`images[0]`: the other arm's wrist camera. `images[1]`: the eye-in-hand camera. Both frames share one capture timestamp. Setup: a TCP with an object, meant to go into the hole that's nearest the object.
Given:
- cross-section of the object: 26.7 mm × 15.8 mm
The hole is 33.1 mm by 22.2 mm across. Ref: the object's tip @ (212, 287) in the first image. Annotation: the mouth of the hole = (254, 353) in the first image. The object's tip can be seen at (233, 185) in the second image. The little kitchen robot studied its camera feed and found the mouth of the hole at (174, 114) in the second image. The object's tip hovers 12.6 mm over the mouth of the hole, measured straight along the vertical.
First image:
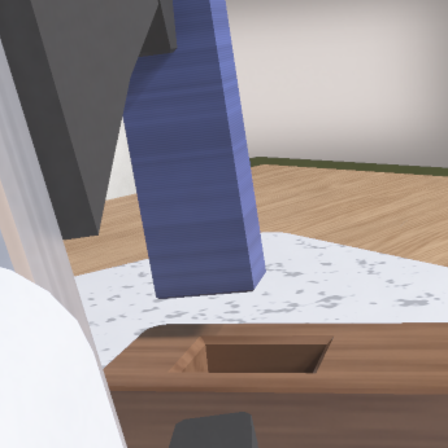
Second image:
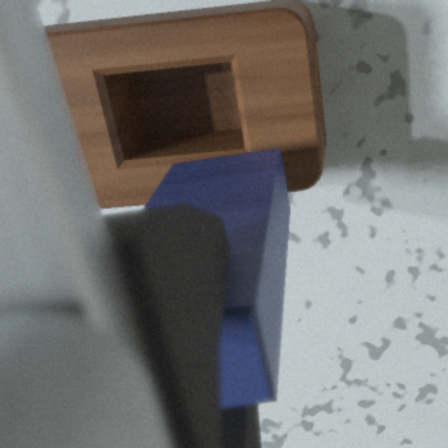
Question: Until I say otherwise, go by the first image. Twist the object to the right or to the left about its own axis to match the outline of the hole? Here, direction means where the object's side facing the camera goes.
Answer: Left
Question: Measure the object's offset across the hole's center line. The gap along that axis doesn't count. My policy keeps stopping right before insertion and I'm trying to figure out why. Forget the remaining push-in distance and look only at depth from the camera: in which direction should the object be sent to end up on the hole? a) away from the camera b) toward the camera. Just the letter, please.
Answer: b
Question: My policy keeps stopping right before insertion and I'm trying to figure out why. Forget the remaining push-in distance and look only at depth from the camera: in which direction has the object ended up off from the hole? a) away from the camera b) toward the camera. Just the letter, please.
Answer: a
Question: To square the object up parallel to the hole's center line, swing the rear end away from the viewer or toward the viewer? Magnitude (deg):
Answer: 0°
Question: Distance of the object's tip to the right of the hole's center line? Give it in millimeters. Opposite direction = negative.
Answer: -9.1
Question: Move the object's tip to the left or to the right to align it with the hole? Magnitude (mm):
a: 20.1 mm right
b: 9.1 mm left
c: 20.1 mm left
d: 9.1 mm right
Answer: d
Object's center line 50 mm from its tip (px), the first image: (181, 101)
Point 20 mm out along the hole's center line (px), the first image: (247, 277)
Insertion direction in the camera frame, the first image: [0.07, 0.97, 0.24]
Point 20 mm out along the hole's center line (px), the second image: (154, 134)
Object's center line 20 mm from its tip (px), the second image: (224, 211)
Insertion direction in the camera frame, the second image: [0.03, -0.47, 0.88]
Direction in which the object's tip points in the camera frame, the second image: [-0.02, -0.45, 0.89]
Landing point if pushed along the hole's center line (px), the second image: (240, 170)
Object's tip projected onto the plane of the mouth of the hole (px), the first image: (217, 331)
